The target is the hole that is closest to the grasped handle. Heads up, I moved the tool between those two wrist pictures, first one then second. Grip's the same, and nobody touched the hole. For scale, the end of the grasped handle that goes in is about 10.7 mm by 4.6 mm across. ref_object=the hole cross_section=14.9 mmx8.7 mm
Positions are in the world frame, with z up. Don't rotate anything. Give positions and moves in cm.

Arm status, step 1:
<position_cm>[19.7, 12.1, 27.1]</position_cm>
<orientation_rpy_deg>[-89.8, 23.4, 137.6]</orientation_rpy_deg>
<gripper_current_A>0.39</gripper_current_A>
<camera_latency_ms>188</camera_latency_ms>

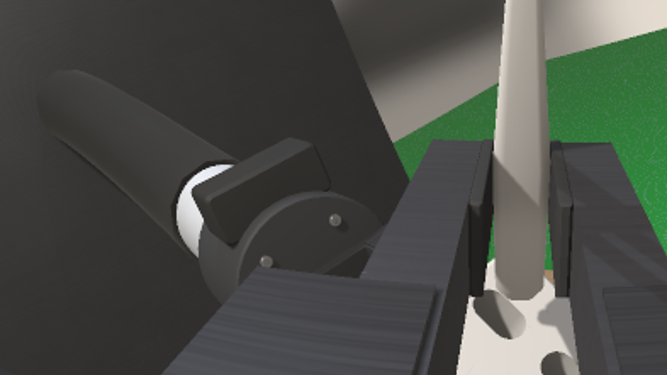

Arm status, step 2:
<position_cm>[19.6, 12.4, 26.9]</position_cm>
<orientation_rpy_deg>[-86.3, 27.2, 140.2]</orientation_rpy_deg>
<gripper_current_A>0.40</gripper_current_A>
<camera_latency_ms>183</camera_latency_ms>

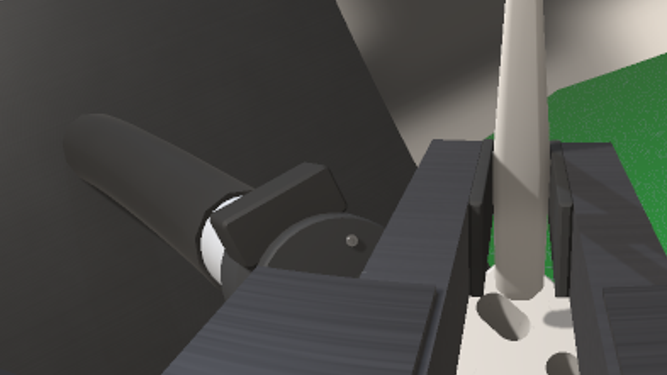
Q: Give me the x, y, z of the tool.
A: [19.6, 12.4, 26.9]

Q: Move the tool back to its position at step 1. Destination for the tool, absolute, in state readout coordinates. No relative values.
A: [19.7, 12.1, 27.1]
